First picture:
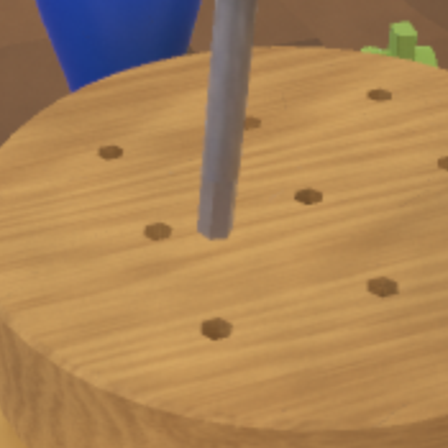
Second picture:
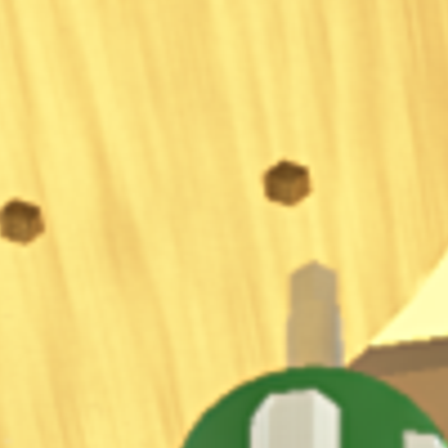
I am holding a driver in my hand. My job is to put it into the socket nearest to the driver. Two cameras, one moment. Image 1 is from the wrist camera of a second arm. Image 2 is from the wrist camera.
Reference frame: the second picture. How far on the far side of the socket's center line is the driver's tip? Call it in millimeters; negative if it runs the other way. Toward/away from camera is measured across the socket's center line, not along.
0.8

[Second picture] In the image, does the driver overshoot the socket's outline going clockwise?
Yes.

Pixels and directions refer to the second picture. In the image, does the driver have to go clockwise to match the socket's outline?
No.

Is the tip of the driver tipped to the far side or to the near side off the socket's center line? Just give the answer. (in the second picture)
far side

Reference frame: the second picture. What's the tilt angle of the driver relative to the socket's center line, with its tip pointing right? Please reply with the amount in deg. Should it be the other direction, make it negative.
-0.2
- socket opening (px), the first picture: (216, 328)
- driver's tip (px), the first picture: (214, 231)
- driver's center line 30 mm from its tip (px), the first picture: (232, 38)
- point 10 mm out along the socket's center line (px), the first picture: (216, 278)
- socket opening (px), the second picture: (287, 183)
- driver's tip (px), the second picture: (314, 283)
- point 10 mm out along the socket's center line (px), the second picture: (285, 225)
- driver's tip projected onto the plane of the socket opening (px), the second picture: (315, 191)
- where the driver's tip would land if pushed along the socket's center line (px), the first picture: (214, 341)

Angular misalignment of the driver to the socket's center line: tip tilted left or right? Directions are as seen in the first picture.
left

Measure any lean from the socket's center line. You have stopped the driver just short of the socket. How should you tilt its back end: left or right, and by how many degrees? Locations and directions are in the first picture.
Left, 4.4°
